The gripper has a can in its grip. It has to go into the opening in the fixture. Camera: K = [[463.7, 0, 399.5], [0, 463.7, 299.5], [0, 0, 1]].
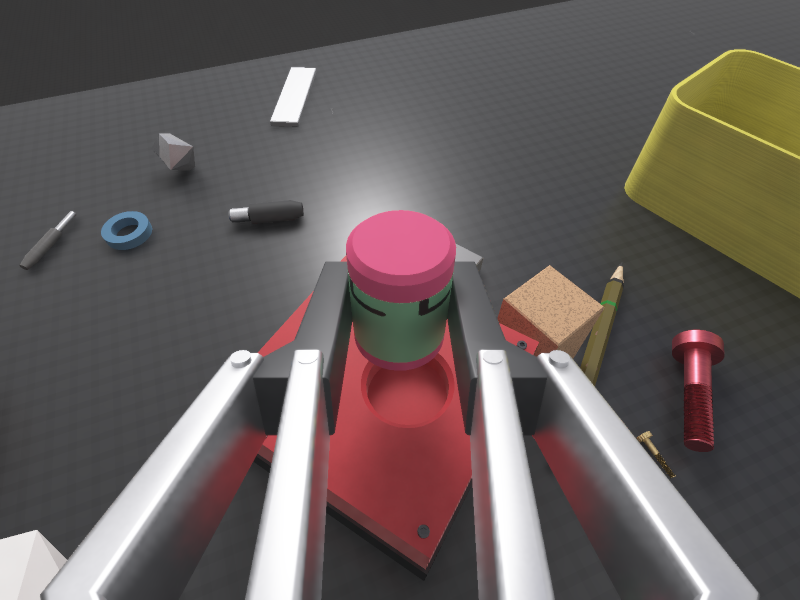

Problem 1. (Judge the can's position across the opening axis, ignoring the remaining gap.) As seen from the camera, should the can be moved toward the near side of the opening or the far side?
near
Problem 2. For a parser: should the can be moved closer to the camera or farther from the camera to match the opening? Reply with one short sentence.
It should be moved closer to the camera.
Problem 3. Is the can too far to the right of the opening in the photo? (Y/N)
N
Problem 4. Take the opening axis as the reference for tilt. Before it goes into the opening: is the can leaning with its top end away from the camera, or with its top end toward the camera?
away
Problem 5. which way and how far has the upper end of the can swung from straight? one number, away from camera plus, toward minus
+5°
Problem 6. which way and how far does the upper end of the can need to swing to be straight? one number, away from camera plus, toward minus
-5°
